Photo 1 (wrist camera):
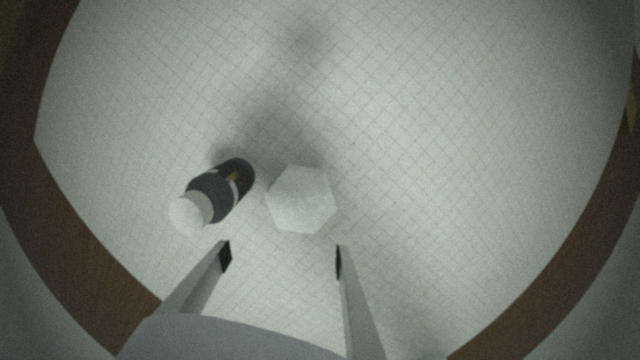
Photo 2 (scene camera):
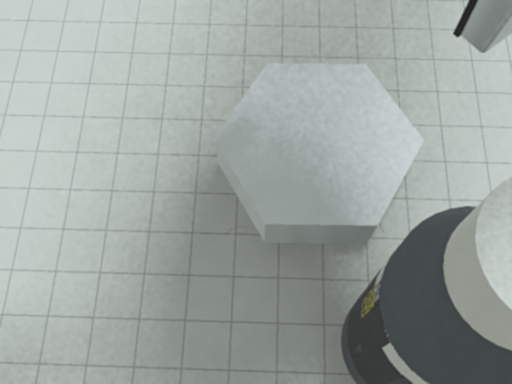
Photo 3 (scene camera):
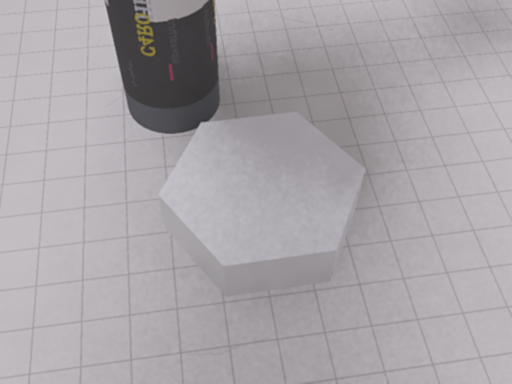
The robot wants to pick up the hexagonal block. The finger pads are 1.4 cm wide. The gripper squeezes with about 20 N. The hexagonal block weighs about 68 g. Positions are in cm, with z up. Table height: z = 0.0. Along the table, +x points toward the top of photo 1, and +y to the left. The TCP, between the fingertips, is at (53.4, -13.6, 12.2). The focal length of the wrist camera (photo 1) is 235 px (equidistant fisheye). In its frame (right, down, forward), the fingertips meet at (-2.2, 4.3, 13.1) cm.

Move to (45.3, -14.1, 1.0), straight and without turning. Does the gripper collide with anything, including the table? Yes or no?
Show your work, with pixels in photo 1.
Path of the gripper's tip: (281, 253) to (305, 258)
Height above the table: 12.2 cm to 1.0 cm
Nothing is in the way.
Answer: No

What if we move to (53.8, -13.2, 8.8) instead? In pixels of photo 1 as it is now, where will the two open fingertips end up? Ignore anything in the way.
(240, 220) and (327, 223)

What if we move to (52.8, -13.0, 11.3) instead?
(229, 249) and (326, 254)

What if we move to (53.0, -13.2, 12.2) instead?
(226, 255) and (329, 260)

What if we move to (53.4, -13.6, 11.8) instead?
(233, 246) and (335, 251)

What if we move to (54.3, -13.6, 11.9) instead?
(230, 233) and (335, 238)

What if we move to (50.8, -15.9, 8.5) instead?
(279, 254) and (361, 255)

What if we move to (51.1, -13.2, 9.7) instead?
(242, 258) and (327, 262)

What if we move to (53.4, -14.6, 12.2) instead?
(246, 250) and (353, 254)
